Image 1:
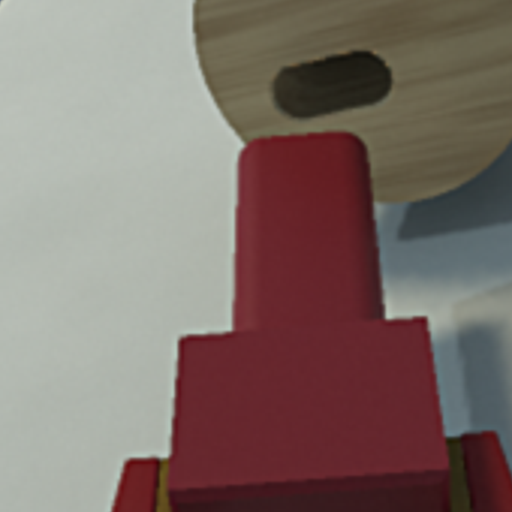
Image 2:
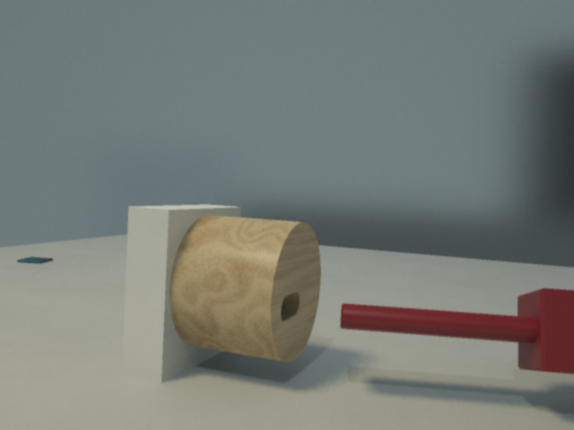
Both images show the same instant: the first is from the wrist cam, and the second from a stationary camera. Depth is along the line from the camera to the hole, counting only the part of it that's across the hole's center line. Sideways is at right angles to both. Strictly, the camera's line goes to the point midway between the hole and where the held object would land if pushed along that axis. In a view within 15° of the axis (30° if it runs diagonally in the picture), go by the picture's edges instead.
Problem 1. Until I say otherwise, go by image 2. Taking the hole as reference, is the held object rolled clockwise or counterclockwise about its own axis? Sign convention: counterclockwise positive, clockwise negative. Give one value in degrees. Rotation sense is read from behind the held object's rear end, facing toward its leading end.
-15

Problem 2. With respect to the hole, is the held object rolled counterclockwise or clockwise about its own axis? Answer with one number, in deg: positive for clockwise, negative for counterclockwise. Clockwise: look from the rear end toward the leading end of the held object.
15
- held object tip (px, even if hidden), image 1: (302,159)
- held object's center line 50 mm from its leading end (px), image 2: (477,326)
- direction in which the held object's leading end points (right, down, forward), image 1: [-0.02, -0.66, 0.75]
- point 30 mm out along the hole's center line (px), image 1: (283,188)
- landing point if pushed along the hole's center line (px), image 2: (291,309)

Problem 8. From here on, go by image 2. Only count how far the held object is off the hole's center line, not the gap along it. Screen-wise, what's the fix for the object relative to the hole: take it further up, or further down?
Take it further up on the screen.
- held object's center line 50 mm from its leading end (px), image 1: (309,338)
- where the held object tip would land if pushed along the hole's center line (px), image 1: (333,93)

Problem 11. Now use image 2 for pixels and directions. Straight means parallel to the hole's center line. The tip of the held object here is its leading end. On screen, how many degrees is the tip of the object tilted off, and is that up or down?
3°, down

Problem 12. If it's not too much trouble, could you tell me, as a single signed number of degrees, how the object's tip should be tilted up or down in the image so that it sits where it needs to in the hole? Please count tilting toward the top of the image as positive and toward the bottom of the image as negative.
+3°
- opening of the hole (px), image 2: (291,306)

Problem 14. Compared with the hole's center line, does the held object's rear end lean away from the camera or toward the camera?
away

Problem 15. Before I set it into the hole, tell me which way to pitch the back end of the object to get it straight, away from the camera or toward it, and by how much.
Toward the camera by 16°
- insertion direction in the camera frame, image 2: [-0.93, -0.07, 0.37]
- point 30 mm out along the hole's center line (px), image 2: (367,316)
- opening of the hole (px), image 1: (331,87)
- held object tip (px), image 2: (340,316)

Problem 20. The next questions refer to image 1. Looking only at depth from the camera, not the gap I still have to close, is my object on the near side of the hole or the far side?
It's on the far side.

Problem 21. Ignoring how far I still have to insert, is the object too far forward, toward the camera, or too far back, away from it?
It's too far back.
